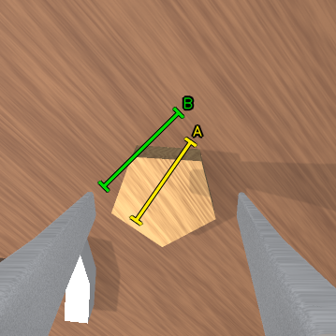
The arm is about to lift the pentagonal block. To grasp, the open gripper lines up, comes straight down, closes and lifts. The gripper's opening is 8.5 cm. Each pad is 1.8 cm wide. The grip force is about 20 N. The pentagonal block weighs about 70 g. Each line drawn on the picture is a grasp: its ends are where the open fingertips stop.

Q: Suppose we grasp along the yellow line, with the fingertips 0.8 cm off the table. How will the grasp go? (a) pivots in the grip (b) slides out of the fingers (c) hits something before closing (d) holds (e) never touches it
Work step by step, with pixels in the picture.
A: Open fingertips: (136, 220) and (190, 142)
Way in: clear.
The fingers overlap it by 1.8 cm from their tips.
Width at the pads: 7.7 cm
Once gripped, the pads press on it about 20° from head-on.
Weight: about 70 g
Center of mass: (165, 193), 0.6 cm horizontally from the middle of where it's gripped
The pads can hold that.
Answer: d
